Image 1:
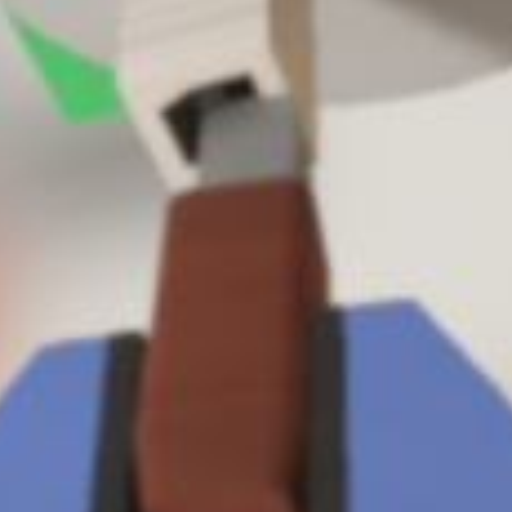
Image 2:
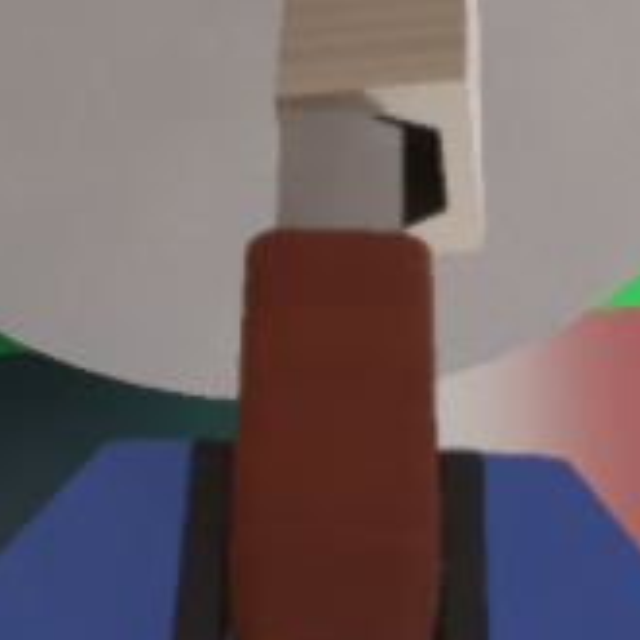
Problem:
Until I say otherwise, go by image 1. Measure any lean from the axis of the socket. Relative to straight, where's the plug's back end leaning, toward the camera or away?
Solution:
It's leaning toward the camera.
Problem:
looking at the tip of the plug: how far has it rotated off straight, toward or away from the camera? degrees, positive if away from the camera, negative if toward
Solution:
+6°
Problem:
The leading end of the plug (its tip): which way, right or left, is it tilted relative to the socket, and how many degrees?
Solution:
Right, 3°
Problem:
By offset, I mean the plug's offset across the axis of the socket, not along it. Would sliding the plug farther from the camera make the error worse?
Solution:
Yes
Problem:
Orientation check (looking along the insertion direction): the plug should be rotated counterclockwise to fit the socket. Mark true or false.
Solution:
True
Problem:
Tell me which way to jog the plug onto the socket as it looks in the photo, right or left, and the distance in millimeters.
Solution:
Left, 3 millimeters
